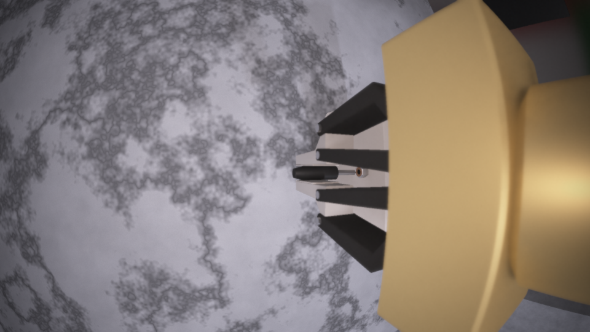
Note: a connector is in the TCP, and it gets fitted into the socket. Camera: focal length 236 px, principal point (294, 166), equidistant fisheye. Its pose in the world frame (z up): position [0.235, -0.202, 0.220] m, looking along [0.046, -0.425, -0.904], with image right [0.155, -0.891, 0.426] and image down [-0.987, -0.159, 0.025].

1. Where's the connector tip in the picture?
(354, 172)

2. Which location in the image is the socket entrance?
(358, 171)

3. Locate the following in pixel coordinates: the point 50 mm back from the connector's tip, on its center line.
(295, 173)

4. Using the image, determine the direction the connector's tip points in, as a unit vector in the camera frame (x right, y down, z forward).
[0.94, 0.00, 0.34]

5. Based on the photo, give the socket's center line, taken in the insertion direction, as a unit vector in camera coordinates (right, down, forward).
[0.90, -0.07, 0.42]

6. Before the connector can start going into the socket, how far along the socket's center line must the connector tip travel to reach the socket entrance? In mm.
6.1 mm

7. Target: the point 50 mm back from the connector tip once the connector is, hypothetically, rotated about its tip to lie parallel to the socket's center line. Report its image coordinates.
(297, 178)

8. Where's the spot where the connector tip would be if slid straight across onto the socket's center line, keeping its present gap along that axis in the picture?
(353, 172)

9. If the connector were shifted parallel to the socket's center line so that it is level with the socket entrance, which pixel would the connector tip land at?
(360, 171)

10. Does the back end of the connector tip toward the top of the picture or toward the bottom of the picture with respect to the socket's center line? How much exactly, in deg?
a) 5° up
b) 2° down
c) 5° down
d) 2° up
a

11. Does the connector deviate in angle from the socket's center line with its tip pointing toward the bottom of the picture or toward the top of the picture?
down

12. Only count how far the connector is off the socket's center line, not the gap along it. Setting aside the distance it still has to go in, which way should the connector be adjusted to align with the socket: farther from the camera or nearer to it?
Farther

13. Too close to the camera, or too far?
Too close.

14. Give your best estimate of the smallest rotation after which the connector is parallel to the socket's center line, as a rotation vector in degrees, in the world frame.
[5, 1, 4]

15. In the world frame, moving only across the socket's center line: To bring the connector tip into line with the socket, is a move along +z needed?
no

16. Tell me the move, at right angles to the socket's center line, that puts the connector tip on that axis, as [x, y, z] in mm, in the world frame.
[-0.3, -0.1, -2.0]

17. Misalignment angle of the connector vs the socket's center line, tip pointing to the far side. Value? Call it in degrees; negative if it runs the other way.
-5

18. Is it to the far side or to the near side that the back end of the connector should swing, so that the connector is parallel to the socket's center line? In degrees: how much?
near side, 5°
